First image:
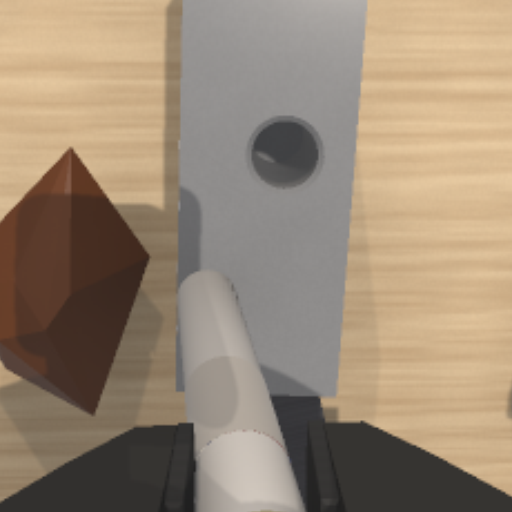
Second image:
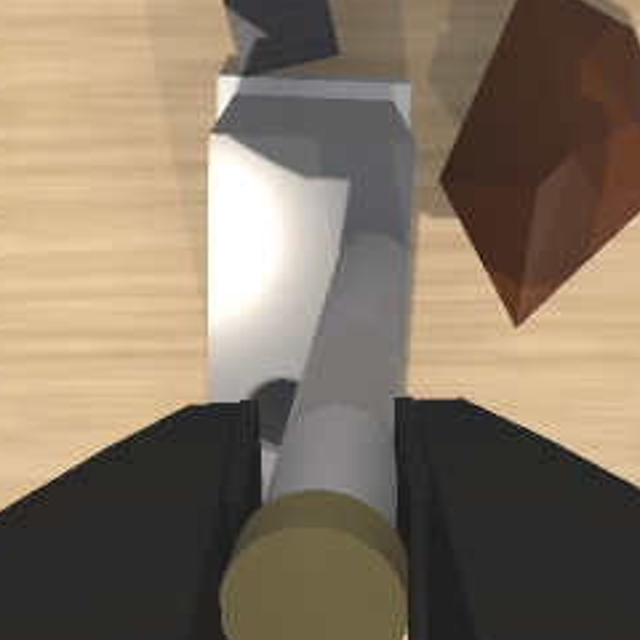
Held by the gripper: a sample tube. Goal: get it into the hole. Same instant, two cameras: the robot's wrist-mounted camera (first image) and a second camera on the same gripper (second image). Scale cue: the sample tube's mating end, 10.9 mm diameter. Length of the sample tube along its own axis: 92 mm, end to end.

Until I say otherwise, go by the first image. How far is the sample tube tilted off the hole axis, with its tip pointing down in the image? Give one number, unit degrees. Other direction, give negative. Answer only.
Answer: -1
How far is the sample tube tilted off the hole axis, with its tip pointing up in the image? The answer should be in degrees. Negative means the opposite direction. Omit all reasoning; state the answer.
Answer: +1
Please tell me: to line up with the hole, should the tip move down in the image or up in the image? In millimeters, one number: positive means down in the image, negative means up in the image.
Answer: -25.4
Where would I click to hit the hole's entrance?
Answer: (285, 155)
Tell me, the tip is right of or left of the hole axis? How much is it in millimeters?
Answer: 14.1 mm left
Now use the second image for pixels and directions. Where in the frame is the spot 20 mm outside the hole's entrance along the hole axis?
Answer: (278, 474)
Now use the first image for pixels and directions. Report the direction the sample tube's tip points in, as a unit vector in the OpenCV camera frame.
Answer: [-0.11, -0.32, 0.94]
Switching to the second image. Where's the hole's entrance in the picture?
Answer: (283, 415)
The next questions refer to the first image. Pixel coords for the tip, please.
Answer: (206, 297)
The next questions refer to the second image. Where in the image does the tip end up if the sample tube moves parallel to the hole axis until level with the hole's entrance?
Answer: (372, 263)
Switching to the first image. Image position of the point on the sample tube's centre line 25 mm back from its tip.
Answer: (215, 343)
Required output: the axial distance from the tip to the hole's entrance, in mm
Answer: 0.6
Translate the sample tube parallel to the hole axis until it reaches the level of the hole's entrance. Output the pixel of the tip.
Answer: (206, 296)
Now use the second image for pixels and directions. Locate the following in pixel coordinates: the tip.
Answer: (372, 264)
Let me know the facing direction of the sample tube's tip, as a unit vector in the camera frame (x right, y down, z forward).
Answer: [0.08, -0.28, 0.96]
